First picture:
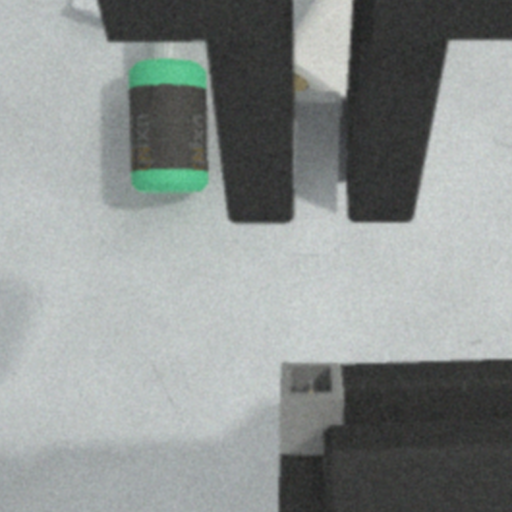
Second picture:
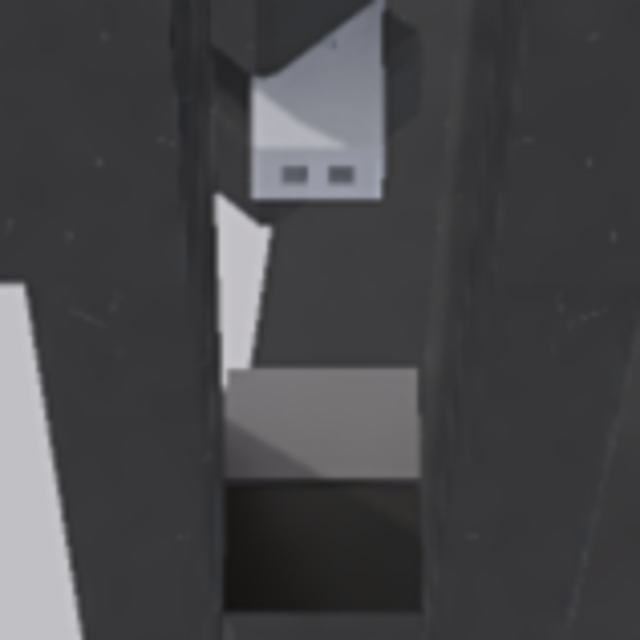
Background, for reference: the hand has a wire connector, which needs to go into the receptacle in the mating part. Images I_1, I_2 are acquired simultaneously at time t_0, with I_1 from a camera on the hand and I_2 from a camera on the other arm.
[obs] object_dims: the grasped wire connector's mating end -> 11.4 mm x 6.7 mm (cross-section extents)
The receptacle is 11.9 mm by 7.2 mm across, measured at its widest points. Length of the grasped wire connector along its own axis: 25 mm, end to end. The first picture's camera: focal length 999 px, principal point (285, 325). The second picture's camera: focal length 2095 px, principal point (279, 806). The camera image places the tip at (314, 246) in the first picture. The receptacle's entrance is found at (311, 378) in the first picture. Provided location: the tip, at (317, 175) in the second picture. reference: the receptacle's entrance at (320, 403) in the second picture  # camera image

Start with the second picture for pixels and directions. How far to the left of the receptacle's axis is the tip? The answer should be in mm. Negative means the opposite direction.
0.0
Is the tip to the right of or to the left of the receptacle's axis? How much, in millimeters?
0.0 mm
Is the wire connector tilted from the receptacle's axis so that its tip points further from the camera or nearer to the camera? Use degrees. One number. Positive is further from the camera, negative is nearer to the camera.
0
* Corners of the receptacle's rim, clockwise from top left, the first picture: (291, 365), (330, 365), (332, 393), (290, 392)
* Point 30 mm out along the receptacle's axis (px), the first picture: (315, 211)
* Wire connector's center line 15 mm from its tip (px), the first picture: (316, 157)
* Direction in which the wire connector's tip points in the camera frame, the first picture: [-0.01, 0.94, 0.35]
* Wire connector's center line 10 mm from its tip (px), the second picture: (316, 87)
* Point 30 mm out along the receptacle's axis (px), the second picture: (317, 122)
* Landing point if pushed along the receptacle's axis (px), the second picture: (319, 404)
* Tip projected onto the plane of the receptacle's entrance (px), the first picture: (310, 378)
